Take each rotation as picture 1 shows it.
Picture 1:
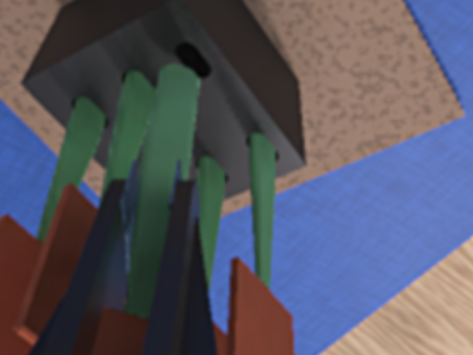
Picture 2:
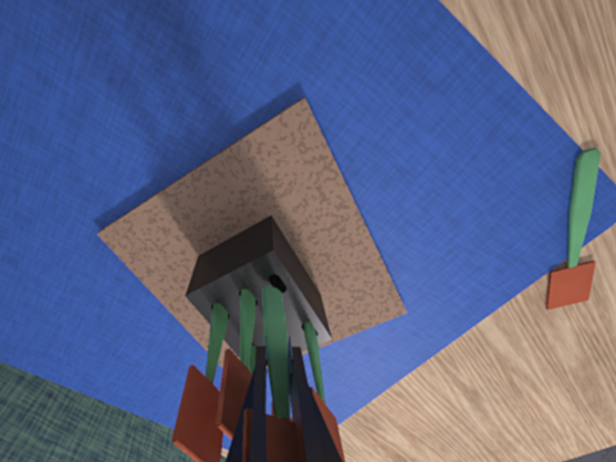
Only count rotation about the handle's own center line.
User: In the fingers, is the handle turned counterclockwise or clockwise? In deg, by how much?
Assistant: Clockwise, 25 deg
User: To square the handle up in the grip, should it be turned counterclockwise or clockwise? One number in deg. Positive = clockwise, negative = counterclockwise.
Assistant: -25
